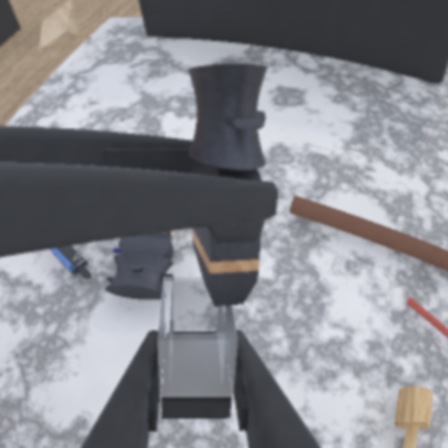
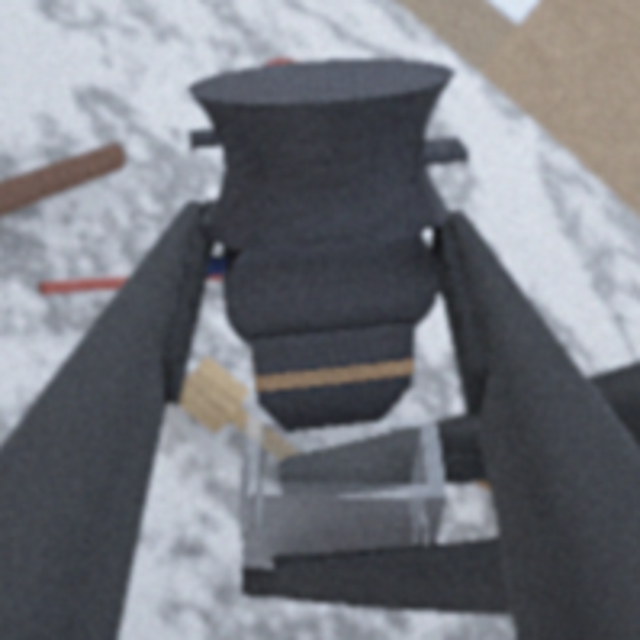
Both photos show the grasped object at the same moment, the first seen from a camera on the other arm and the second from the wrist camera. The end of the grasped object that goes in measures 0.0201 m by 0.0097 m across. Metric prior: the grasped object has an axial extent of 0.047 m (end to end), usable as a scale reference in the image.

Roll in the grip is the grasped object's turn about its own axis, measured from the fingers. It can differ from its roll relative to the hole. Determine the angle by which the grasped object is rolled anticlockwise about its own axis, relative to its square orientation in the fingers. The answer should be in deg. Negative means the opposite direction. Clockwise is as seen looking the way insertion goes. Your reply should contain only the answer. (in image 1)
8
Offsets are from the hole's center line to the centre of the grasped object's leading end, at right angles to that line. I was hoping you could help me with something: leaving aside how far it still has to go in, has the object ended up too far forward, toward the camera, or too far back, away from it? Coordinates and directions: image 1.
back
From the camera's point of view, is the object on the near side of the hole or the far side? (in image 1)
The far side.
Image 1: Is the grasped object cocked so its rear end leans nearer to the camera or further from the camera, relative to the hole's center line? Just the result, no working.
further
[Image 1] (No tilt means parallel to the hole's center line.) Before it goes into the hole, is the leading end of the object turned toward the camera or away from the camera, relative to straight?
toward
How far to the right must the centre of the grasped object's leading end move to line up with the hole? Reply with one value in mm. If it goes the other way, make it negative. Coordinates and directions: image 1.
-5.6
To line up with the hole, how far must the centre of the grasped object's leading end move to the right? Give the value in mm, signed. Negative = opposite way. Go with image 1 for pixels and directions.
-5.6
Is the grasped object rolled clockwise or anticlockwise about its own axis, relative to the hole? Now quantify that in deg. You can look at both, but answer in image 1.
anticlockwise, 8°
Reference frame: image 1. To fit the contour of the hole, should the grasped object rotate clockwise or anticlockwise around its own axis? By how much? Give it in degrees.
clockwise, 8°
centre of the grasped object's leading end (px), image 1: (222, 292)
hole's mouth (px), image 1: (196, 304)
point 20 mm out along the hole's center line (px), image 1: (197, 218)
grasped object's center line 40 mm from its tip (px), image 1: (225, 105)
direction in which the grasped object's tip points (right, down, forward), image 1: [0.02, 0.88, 0.47]
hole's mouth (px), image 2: (342, 453)
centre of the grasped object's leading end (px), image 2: (330, 412)
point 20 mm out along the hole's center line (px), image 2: (352, 331)
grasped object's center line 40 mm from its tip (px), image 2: (325, 140)
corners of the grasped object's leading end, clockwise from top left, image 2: (280, 403), (373, 392), (381, 422), (285, 433)
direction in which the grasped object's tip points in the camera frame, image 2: [0.04, 0.91, 0.41]
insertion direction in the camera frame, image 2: [-0.03, 0.91, 0.41]
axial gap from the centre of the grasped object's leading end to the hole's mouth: 2.1 mm
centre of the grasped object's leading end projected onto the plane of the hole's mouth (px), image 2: (329, 424)
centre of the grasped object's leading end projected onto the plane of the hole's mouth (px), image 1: (221, 300)
